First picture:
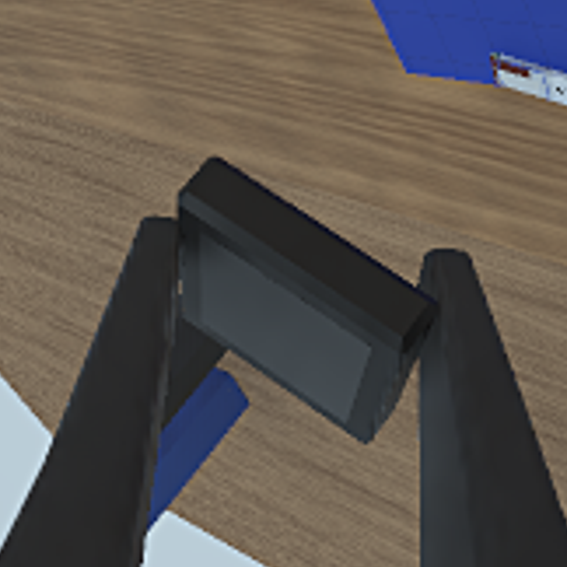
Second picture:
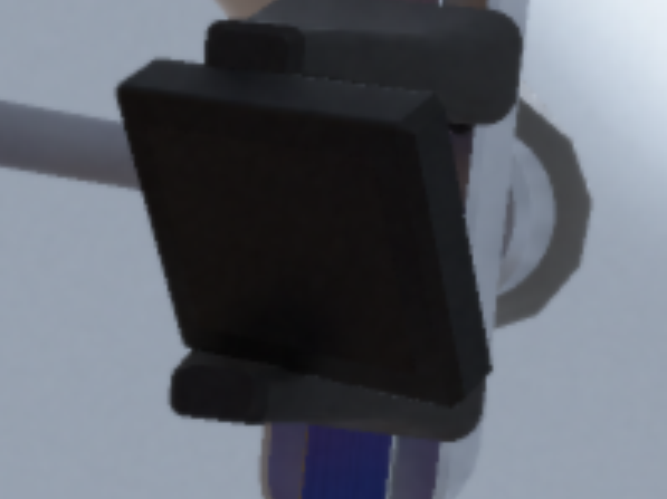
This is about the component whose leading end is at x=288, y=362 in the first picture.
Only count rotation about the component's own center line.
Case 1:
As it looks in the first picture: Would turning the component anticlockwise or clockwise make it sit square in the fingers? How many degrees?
31 degrees anticlockwise

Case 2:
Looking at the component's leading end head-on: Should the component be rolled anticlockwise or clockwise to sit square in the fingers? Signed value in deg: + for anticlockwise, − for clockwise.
-31

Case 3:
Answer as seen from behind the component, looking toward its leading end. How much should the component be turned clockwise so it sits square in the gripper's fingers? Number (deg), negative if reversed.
-31

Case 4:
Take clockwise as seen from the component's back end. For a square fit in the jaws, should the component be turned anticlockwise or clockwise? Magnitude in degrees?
31 degrees anticlockwise
